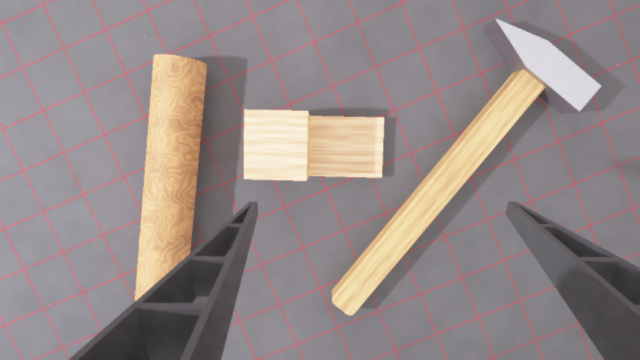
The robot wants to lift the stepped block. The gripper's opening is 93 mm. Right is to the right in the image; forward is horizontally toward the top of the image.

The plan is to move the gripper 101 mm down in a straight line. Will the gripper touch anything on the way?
No.
